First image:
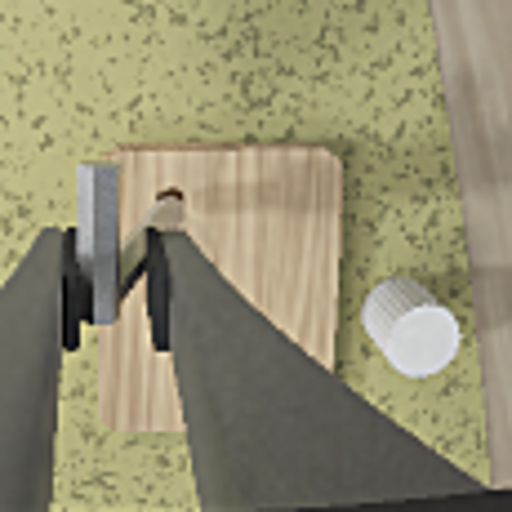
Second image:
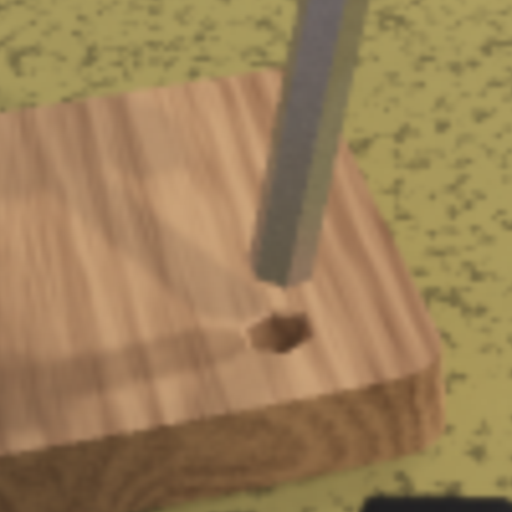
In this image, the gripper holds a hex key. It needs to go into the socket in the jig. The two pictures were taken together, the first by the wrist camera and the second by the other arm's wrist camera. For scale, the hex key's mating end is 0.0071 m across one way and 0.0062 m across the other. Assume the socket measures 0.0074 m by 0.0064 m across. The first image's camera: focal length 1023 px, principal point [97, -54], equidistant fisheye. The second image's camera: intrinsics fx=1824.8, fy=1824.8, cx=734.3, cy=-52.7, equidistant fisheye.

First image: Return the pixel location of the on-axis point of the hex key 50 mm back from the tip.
[119, 273]
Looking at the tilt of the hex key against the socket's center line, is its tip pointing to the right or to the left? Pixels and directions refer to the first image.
Right
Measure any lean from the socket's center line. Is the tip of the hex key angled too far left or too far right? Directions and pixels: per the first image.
Too far right
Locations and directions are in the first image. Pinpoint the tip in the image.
[171, 210]
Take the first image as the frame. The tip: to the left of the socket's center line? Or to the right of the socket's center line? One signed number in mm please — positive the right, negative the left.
-0.9
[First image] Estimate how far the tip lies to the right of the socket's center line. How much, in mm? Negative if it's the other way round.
-0.9
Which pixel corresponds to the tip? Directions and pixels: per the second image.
[278, 273]
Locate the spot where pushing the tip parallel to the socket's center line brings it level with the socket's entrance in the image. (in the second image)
[285, 329]
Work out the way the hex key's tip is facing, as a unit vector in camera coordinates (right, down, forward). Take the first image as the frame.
[0.25, 0.02, 0.97]
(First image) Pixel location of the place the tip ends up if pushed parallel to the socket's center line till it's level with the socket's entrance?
[168, 202]
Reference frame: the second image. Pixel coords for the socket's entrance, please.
[277, 330]
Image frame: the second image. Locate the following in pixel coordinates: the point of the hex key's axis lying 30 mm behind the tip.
[330, 18]
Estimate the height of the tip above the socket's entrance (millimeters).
7.4 mm
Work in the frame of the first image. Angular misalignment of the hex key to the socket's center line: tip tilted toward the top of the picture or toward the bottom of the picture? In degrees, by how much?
Down, 0.1°
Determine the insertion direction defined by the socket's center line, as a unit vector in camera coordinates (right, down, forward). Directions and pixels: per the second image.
[-0.04, 0.91, 0.42]
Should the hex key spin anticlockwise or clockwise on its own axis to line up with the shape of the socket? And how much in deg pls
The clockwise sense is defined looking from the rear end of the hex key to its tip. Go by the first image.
Hard to tell from this view: somewhere between 26.0° clockwise and 4.0° anticlockwise. A closer look or another angle would help.
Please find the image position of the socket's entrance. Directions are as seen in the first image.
[172, 202]
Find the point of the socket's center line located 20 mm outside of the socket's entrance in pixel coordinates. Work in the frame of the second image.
[259, 173]
